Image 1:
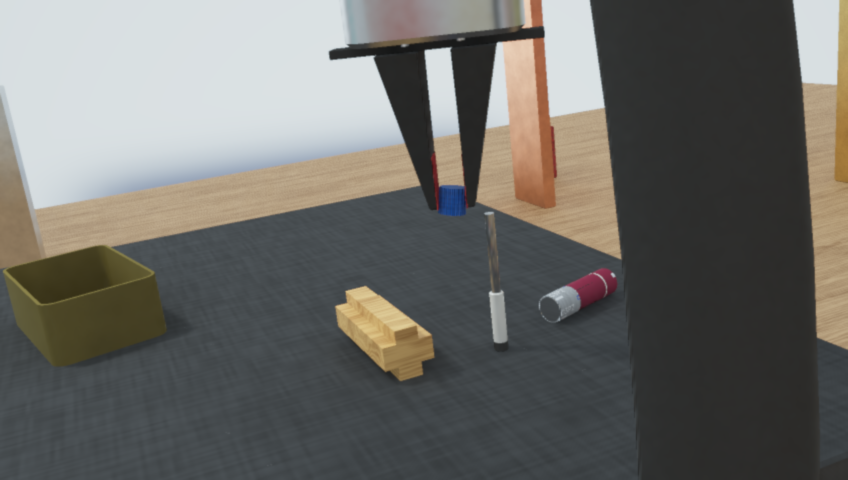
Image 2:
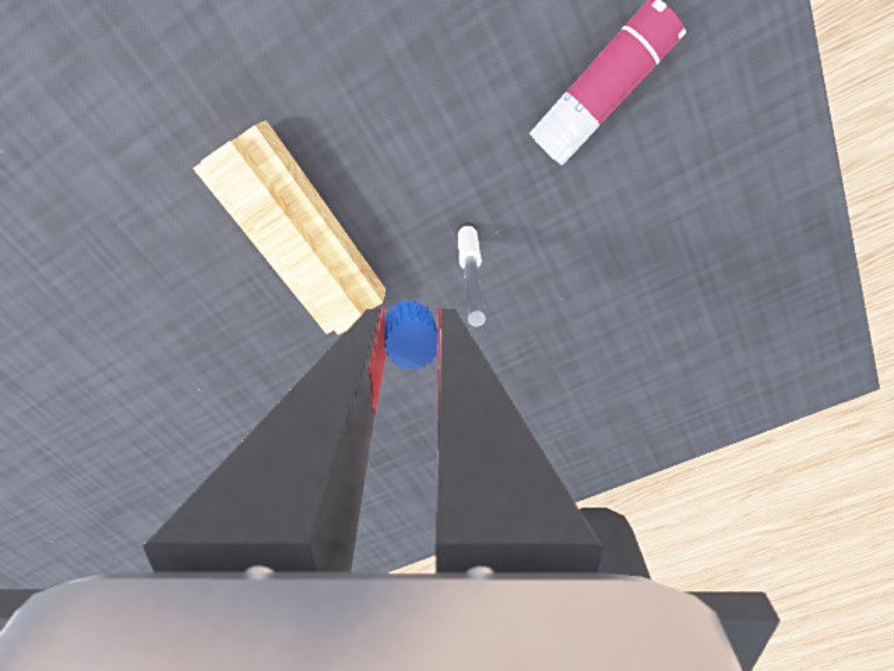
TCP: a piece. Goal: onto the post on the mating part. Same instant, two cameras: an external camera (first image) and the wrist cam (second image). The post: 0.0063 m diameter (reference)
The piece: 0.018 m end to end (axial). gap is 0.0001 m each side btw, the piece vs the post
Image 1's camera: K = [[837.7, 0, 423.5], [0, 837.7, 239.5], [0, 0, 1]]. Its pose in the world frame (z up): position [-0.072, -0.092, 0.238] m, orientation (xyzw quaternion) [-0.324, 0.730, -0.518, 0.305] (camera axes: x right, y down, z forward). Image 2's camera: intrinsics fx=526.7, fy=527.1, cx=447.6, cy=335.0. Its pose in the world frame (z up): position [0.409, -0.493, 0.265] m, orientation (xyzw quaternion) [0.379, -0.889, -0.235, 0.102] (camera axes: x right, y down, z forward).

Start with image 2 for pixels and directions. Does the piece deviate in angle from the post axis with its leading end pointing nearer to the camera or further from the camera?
Further
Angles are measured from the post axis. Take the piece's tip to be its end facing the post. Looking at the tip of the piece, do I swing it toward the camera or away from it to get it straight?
Toward
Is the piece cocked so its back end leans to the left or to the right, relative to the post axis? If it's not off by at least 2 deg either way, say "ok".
Right
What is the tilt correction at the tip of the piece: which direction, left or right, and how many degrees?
Right, 8.2°
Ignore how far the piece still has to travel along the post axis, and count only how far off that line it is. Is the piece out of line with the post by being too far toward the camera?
No
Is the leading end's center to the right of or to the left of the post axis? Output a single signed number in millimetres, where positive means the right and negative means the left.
-24.3
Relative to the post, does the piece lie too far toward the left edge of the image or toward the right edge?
It lies too far toward the left edge.
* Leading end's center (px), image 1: [452, 213]
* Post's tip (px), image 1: [489, 213]
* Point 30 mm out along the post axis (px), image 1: [484, 168]
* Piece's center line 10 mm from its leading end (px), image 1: [452, 198]
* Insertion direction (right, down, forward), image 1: [0.11, 0.95, 0.28]
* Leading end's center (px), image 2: [408, 323]
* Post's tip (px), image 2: [476, 318]
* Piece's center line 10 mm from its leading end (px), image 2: [411, 335]
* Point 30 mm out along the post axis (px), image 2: [481, 364]
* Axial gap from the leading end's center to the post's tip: 2.1 mm
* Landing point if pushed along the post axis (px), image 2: [409, 321]
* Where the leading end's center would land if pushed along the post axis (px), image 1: [452, 216]
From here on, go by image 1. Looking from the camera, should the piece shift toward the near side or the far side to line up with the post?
Near side
